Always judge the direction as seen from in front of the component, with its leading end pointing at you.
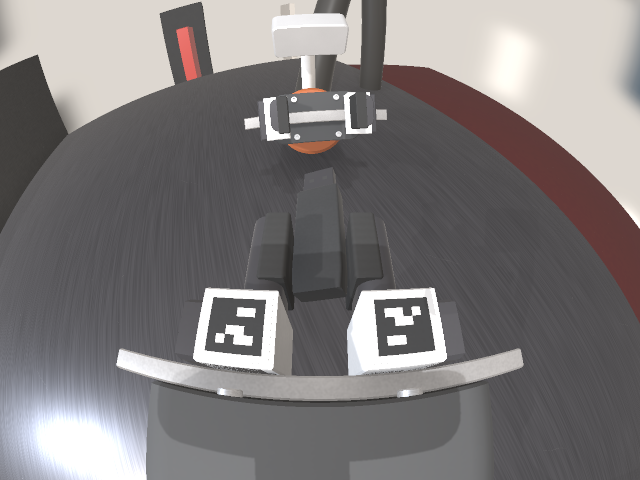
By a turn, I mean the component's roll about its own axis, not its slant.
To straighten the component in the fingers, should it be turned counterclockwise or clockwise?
Counterclockwise
